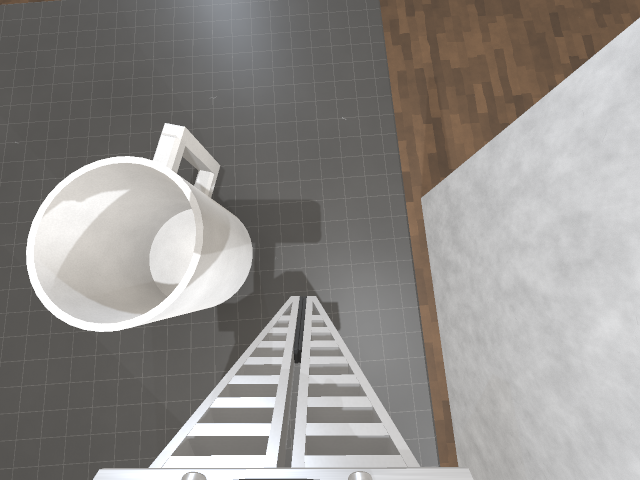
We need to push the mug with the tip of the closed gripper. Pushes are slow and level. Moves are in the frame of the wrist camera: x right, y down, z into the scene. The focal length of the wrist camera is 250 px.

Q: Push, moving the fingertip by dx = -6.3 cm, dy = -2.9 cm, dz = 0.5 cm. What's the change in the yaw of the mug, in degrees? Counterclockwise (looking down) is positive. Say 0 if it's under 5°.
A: 0

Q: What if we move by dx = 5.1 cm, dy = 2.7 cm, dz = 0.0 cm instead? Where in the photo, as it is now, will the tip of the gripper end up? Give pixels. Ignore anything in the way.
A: [405, 354]

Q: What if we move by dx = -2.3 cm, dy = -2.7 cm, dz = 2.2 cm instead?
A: [268, 247]

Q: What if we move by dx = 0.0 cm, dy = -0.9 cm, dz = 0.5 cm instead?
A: [304, 282]

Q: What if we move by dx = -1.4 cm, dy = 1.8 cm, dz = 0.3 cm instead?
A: [277, 335]

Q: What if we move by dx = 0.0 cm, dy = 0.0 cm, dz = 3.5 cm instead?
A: [307, 288]

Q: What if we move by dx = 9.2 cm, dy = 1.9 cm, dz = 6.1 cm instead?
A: [431, 307]

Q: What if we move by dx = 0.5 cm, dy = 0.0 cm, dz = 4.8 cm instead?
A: [315, 285]
